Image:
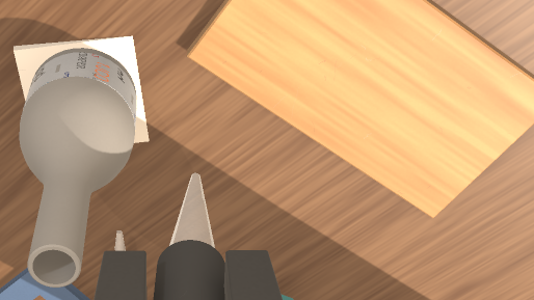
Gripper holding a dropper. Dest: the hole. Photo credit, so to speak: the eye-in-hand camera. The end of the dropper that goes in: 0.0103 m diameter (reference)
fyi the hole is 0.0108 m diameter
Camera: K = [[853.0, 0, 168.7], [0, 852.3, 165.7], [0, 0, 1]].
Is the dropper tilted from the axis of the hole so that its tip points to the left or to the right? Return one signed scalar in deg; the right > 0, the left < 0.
4

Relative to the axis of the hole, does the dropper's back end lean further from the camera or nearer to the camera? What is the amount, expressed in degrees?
1° nearer

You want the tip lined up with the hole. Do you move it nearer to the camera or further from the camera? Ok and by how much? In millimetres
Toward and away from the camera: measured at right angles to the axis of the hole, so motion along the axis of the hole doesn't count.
33 mm further

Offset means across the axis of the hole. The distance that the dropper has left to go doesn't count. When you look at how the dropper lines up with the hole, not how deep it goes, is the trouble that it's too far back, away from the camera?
No

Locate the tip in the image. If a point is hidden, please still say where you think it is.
(195,176)

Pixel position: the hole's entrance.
(54,267)

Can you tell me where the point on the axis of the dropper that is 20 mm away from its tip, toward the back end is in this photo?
(193,225)

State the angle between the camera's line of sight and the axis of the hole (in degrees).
38

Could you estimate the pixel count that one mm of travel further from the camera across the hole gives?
3.2

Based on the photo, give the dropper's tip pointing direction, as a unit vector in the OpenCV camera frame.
[0.05, -0.49, 0.87]

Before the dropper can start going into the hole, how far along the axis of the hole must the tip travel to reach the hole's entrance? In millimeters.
6 mm

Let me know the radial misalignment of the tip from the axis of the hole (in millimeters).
46
